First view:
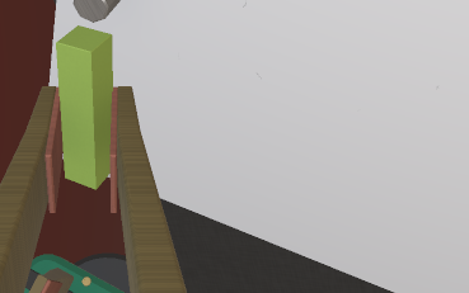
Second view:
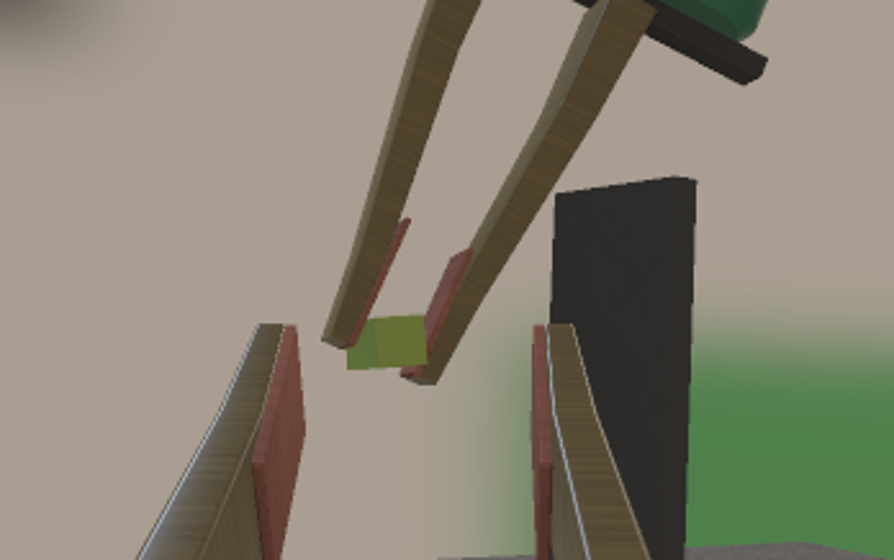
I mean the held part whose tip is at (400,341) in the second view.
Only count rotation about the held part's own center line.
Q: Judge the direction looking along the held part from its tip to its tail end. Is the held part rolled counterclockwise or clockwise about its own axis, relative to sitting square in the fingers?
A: counterclockwise
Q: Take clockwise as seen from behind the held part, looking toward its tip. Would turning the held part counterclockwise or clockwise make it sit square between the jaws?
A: counterclockwise
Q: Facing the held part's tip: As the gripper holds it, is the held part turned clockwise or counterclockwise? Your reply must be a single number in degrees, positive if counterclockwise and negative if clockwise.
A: 29
